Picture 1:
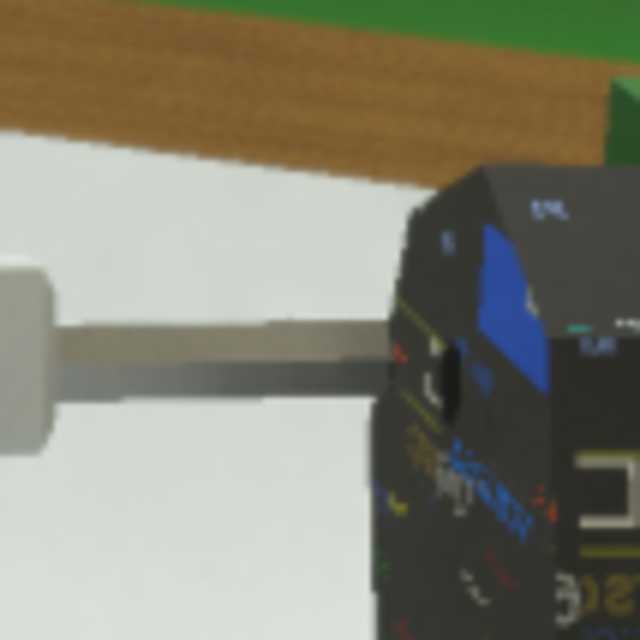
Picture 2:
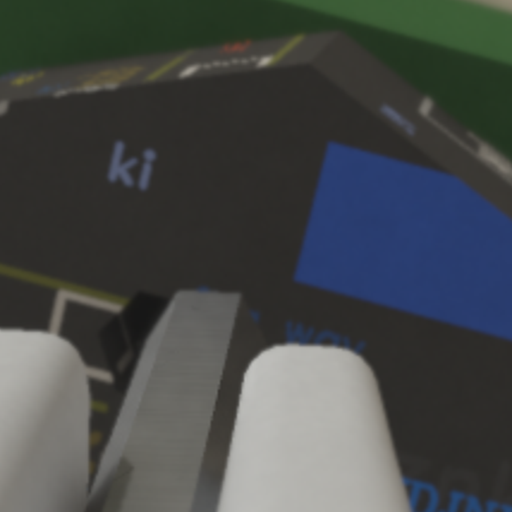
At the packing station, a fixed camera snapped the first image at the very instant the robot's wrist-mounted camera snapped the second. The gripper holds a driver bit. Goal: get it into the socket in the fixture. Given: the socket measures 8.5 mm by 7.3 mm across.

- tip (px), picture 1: (383, 356)
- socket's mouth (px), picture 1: (450, 383)
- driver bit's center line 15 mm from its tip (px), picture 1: (222, 359)
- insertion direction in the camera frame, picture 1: [0.97, 0.03, 0.24]
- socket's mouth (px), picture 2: (157, 349)
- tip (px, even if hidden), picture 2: (208, 341)
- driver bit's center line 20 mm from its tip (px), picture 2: (183, 434)
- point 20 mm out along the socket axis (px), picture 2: (96, 430)
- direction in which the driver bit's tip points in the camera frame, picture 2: [-0.05, -0.28, 0.96]
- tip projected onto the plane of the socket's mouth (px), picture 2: (225, 315)
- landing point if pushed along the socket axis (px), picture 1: (464, 356)
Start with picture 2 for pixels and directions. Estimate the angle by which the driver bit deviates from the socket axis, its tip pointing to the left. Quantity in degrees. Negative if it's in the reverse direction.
5.0
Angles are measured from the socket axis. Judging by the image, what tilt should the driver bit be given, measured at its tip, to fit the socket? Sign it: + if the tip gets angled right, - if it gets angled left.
5.0°
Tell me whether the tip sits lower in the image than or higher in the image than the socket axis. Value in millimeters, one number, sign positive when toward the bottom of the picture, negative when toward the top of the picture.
-2.4
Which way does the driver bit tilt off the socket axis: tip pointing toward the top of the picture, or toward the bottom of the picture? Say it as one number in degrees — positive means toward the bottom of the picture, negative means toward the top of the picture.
-1.3
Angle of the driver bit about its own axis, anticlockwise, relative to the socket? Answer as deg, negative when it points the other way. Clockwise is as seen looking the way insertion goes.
11.3
